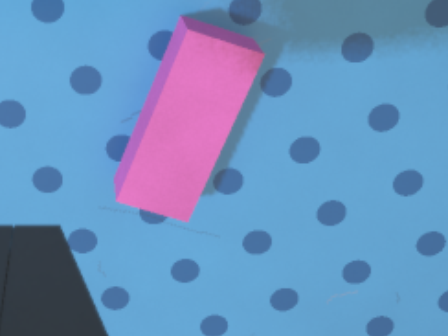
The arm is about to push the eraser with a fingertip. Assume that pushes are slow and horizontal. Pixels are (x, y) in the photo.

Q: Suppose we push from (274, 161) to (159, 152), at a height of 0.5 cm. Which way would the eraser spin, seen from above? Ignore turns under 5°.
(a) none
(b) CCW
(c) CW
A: c
